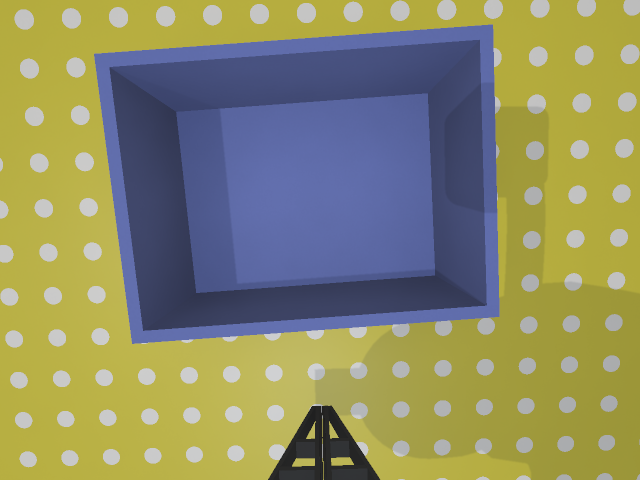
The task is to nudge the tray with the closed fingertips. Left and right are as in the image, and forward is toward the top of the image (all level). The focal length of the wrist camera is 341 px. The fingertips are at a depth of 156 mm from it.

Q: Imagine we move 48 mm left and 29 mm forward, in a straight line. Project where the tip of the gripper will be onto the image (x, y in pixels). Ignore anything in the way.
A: (213, 351)

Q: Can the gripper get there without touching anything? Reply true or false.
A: true

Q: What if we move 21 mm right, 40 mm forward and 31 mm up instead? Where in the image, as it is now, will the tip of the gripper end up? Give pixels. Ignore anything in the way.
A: (382, 357)

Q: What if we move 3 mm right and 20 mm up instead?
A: (330, 443)

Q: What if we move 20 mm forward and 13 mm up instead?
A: (322, 386)

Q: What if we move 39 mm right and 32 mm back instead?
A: (404, 476)
